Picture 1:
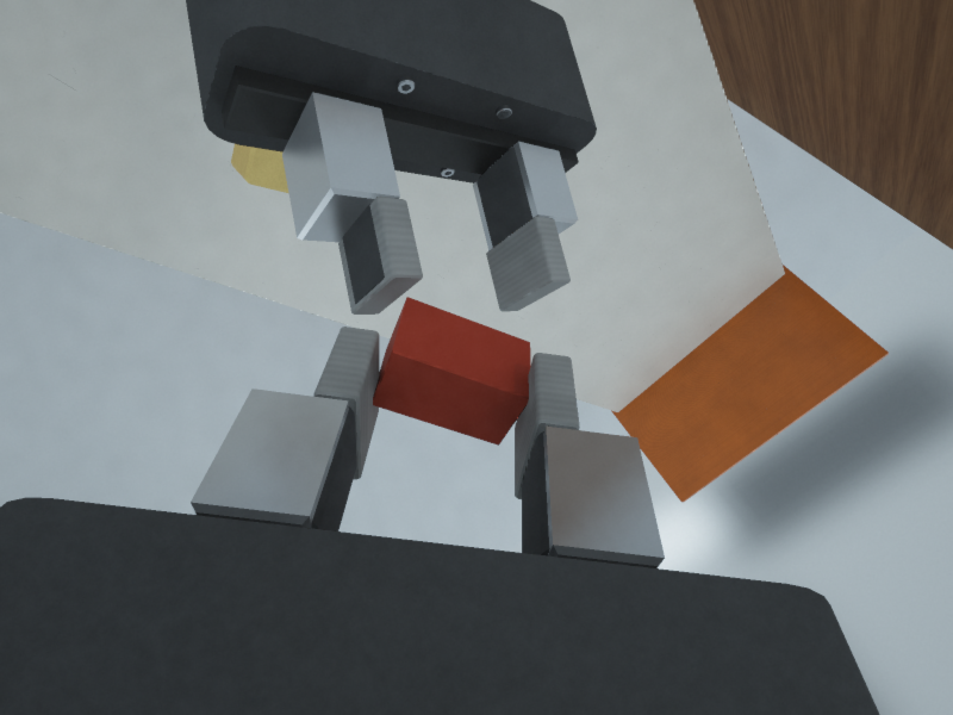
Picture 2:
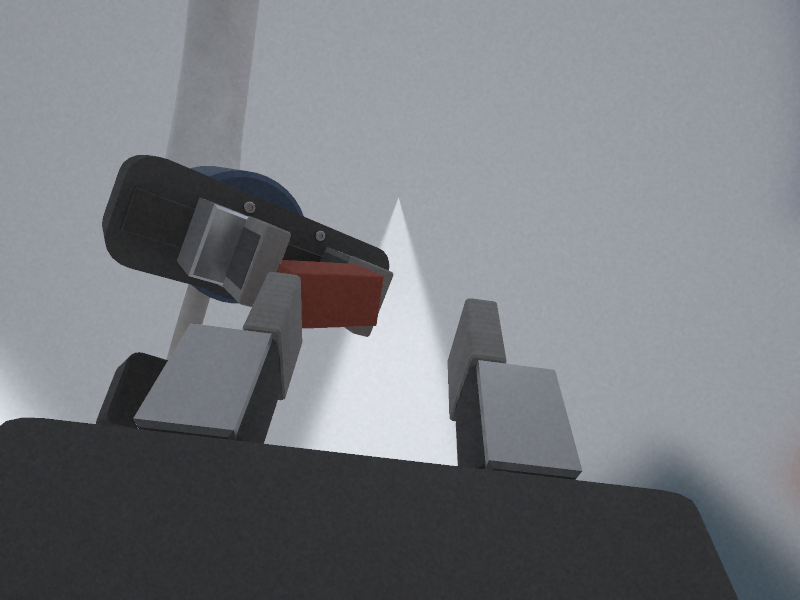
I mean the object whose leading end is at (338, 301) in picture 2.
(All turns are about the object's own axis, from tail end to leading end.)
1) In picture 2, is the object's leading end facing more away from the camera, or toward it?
Toward

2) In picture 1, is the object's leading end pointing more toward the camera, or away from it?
Away

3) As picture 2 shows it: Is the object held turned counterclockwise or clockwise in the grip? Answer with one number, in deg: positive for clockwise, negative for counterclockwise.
-15

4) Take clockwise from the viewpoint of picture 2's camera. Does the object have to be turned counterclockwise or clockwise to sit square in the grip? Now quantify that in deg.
Clockwise, 15°
